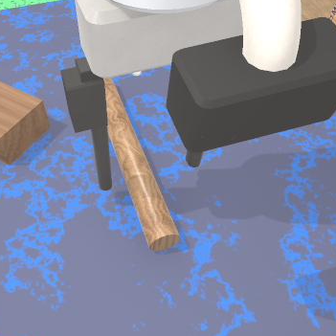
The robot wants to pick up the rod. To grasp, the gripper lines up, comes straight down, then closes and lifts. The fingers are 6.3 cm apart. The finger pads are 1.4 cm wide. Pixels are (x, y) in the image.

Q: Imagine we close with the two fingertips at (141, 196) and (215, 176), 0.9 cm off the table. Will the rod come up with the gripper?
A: No.
